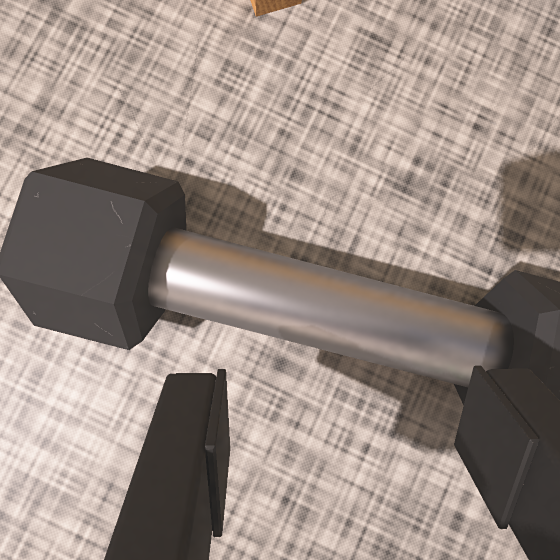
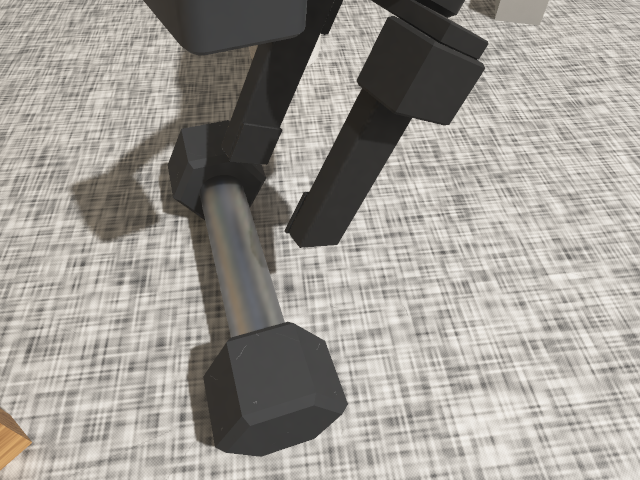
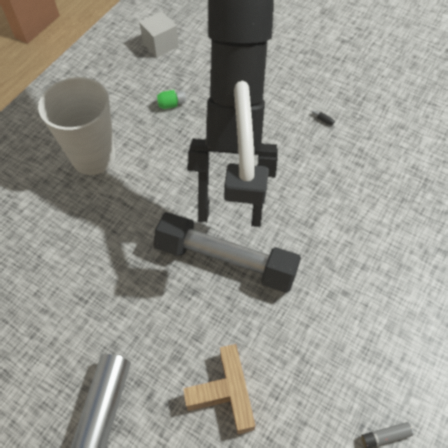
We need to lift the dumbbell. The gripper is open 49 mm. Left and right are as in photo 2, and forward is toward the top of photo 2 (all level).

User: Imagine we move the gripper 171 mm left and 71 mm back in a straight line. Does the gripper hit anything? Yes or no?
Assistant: No
